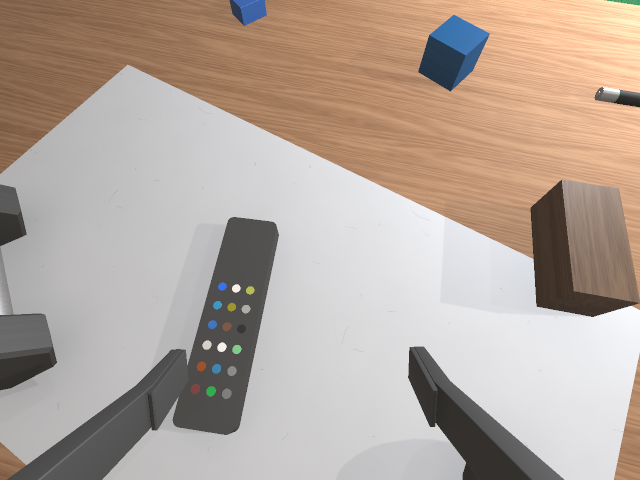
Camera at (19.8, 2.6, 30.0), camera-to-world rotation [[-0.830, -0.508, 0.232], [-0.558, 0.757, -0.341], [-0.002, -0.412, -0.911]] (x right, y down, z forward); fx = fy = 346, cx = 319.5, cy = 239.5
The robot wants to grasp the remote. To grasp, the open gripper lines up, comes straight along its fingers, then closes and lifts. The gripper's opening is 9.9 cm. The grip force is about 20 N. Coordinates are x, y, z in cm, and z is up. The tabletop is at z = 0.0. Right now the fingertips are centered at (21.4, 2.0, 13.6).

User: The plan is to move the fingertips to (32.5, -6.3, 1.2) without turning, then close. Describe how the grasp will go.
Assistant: It's held firmly, and lifts cleanly.
